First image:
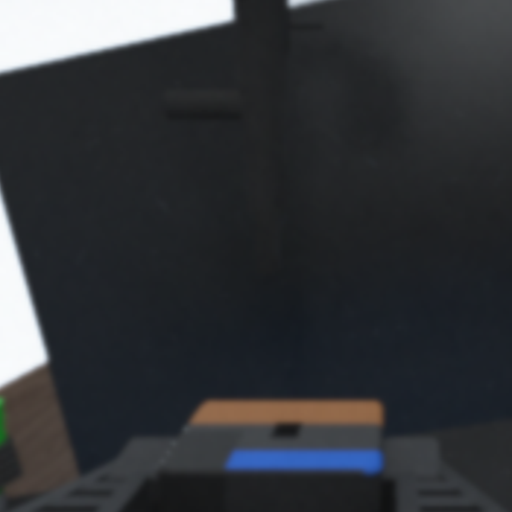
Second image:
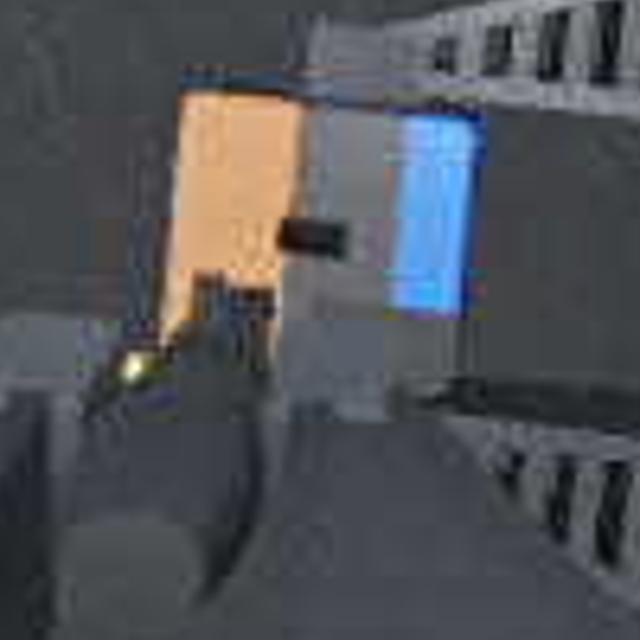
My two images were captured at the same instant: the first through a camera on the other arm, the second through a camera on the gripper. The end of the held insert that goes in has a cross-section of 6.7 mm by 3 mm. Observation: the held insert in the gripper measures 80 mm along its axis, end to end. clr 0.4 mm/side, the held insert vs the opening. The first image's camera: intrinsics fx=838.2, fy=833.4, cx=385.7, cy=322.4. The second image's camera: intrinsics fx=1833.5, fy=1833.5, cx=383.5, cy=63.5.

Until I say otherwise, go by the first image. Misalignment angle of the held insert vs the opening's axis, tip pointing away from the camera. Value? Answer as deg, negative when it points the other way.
6.6

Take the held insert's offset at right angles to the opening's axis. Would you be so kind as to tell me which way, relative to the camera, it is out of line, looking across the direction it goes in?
Away from the camera
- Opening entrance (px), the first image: x=286, y=429
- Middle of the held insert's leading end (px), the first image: x=269, y=268
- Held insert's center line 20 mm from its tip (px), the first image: x=264, y=135
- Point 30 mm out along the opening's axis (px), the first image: x=282, y=236
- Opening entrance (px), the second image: x=311, y=238
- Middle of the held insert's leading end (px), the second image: x=240, y=298
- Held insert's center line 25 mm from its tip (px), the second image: x=218, y=353
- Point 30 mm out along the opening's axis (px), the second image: x=263, y=286
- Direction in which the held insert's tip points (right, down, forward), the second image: [0.00, -0.06, 1.00]
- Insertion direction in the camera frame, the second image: [0.11, -0.06, 0.99]
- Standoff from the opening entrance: 24.8 mm
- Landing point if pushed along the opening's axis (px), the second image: x=283, y=257
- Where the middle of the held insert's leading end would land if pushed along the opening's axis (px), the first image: x=273, y=423
